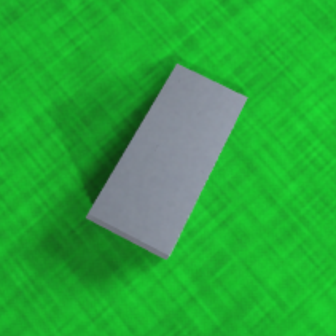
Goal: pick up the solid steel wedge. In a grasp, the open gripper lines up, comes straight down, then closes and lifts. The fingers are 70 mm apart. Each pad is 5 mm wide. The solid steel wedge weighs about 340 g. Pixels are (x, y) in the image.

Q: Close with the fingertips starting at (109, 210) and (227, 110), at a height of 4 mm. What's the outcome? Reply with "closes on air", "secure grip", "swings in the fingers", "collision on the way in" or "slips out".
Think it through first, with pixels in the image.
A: Way in: a finger hits the solid steel wedge at (98, 218).
Answer: collision on the way in
